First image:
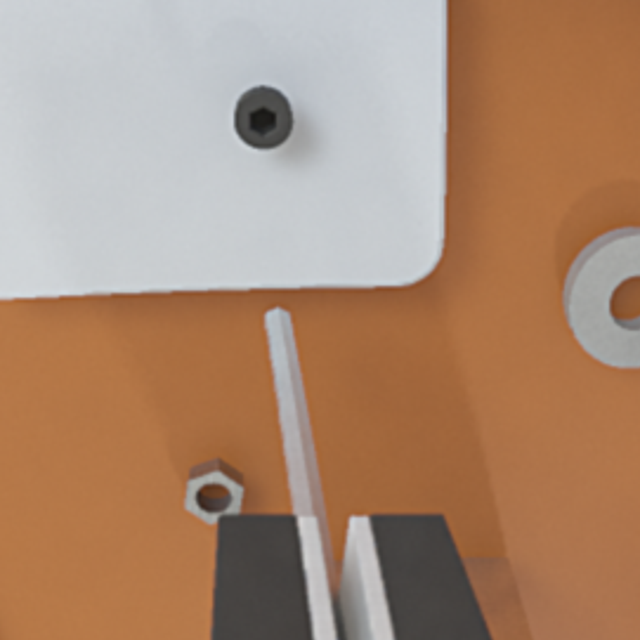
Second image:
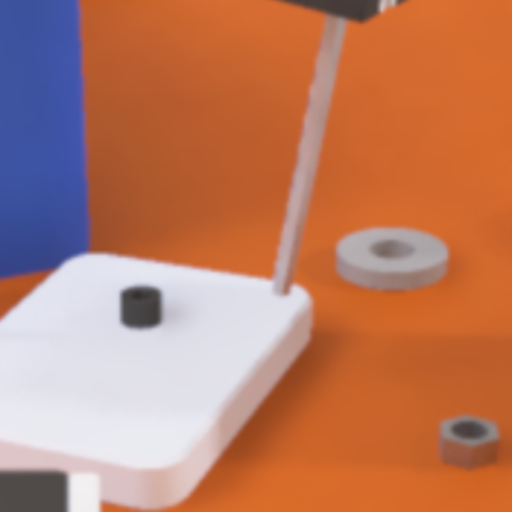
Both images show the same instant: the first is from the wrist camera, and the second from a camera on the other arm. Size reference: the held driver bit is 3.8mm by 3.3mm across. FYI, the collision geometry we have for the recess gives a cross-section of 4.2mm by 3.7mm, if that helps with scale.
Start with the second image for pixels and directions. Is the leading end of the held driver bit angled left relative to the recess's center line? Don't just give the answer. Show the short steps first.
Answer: Leading end at (280, 293)
50 mm back along its center line: (333, 31)
If it were straight, that would be at (285, 29)
The difference has a component of 49.0 px right
At about 5.87 px/mm, that's 49.0 / 5.87 = 8.3 mm
Its back end leans asin(8.3 / 50) = 10° that way, so its leading end points left
Answer: yes

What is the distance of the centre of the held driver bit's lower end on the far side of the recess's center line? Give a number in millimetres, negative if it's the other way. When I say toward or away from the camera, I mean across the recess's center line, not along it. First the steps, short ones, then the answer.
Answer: The second image: leading end at (280, 293), recess at (140, 294)
The first image: leading end at (277, 318), recess at (263, 121)
Let g be the gap along the axis, d the offset away from the second image's camera, and s the offset to the right in the second image
s ≈ 26.4 mm
In the second image it looks -0.5 mm out along the axis: 0.9 g + 0.43 d - 0.02 s = -0.5
In the first image it looks 1.6 mm across the axis (right is positive): 0.92 d + 0.4 s = 1.6
Solving: g = 4.7 mm, d = -9.7 mm
Answer: -9.7
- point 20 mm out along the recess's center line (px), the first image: (264, 155)
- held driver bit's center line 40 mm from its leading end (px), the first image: (306, 497)
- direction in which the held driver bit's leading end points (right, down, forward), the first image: [0.00, -0.65, 0.76]
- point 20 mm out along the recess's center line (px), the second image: (138, 197)
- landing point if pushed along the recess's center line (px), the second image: (280, 315)
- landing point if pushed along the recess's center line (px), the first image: (276, 306)

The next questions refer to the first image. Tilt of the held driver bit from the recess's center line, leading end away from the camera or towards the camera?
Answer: towards

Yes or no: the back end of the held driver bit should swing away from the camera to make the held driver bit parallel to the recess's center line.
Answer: no
